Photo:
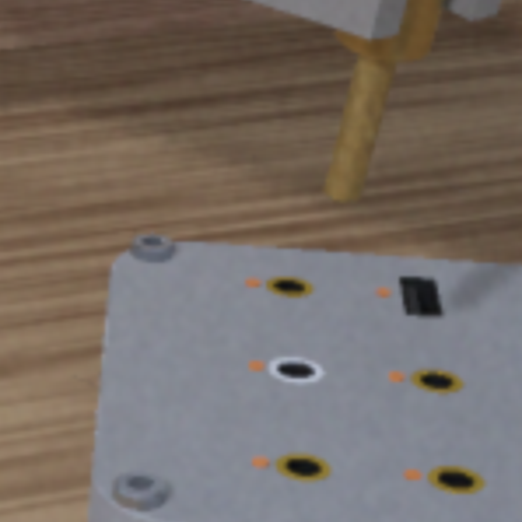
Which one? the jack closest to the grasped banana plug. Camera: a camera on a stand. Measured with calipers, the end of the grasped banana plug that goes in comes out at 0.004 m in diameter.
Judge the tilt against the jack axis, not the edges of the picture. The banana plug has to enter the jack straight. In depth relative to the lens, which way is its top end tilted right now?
Toward the lens

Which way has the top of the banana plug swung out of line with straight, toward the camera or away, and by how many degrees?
Toward the camera, 5°

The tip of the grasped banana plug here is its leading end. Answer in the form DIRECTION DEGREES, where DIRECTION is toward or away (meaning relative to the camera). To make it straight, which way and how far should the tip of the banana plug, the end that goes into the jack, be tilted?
toward 5

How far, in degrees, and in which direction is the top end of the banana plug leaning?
5° to the right

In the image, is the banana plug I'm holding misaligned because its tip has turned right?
No

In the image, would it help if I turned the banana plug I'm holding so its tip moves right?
Yes
